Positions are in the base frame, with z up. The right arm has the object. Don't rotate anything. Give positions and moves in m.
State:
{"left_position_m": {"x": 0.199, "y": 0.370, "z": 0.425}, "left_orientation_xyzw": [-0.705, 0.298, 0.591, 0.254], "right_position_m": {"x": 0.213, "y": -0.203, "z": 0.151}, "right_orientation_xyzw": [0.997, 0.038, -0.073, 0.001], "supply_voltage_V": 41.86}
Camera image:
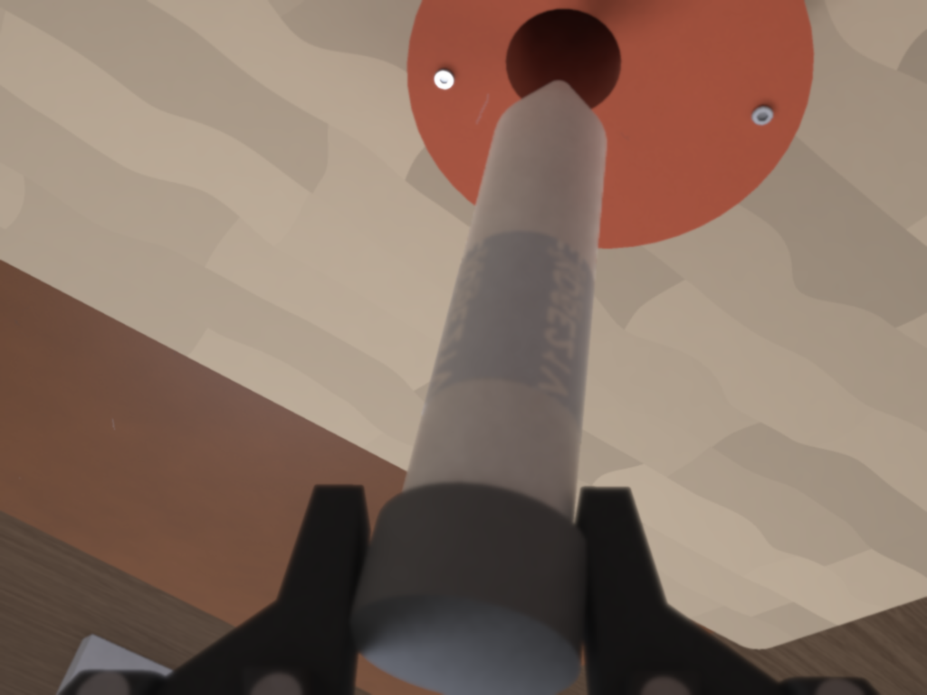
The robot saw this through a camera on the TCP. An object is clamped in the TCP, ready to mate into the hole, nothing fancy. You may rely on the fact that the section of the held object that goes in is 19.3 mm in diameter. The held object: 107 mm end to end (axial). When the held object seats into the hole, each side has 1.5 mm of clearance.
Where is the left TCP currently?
{"x": 0.199, "y": 0.370, "z": 0.425}
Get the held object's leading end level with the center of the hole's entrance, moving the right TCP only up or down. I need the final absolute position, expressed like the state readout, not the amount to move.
{"x": 0.213, "y": -0.203, "z": 0.141}
